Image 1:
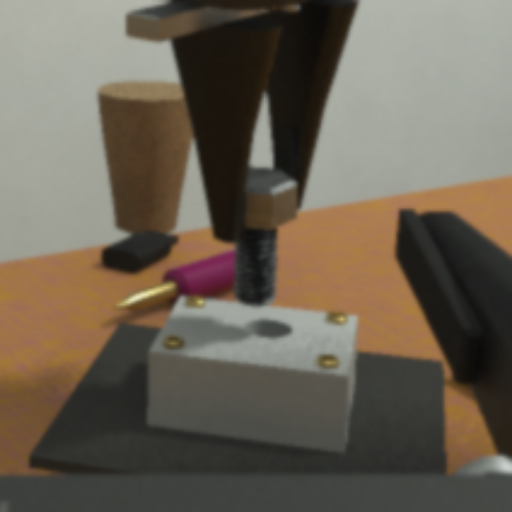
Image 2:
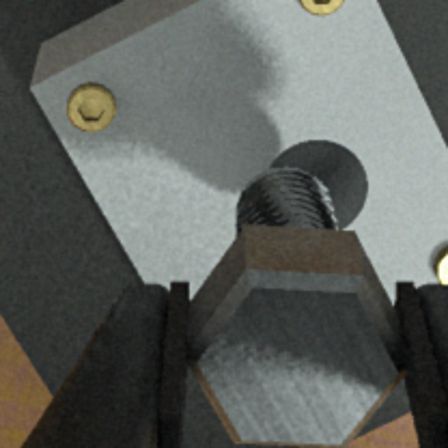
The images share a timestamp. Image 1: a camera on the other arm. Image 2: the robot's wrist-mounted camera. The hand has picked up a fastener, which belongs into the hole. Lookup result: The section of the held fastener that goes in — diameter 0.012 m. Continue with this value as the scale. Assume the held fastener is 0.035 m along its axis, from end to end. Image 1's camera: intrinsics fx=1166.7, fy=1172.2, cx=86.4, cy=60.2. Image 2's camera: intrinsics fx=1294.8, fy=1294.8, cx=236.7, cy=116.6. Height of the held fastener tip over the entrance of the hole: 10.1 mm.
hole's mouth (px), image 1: (268, 328)
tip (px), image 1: (254, 297)
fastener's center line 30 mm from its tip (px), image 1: (257, 195)
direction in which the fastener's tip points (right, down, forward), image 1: [0.02, 0.97, 0.24]
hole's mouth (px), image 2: (315, 189)
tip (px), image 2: (284, 211)
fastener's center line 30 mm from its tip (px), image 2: (295, 339)
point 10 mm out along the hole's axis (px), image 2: (327, 219)
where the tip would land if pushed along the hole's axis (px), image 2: (275, 180)
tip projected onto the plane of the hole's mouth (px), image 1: (253, 332)
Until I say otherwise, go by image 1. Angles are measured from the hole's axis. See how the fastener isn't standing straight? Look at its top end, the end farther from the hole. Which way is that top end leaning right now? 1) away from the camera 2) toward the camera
2
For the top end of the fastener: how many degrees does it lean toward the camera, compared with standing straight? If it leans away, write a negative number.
+5°
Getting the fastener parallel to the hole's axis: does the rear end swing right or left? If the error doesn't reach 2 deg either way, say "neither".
neither
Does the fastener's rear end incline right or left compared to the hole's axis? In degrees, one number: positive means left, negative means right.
1
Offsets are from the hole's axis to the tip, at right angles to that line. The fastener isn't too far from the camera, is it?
No, it isn't.
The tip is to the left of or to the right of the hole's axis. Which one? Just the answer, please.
left
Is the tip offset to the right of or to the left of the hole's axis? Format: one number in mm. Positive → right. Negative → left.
-3.9
